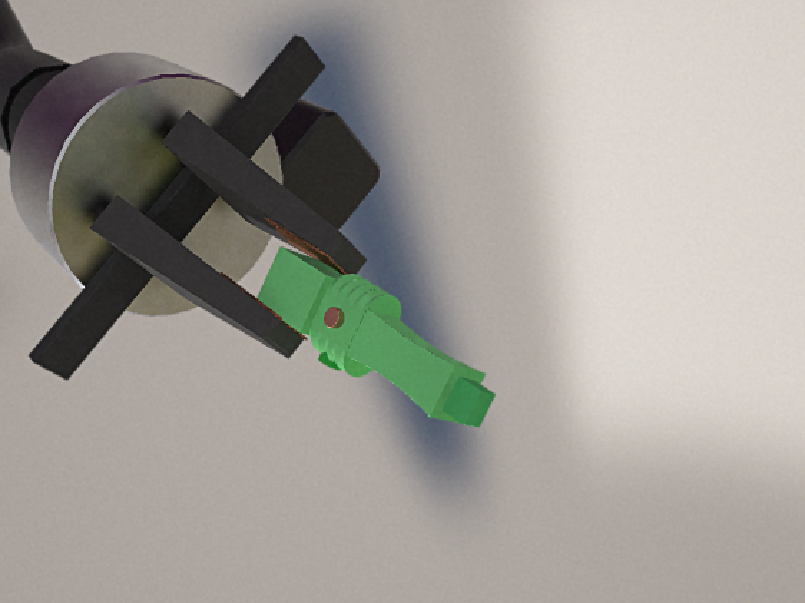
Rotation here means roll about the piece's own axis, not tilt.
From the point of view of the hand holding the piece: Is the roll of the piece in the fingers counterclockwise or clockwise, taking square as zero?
Clockwise
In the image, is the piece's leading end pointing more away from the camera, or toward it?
Toward
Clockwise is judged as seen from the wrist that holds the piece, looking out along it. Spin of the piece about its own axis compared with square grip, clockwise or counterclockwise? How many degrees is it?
18 deg clockwise
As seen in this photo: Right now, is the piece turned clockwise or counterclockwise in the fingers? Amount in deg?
18 deg counterclockwise
